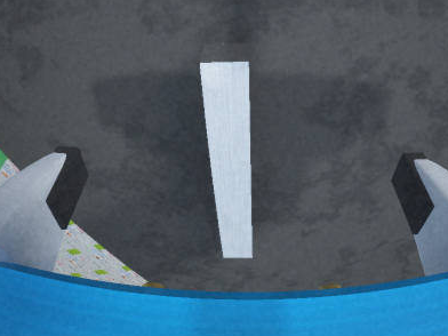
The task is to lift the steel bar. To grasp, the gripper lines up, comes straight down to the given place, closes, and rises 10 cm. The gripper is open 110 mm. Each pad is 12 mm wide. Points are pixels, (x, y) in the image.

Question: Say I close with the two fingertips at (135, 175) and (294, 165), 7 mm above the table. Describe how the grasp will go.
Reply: It's held firmly, and lifts cleanly.
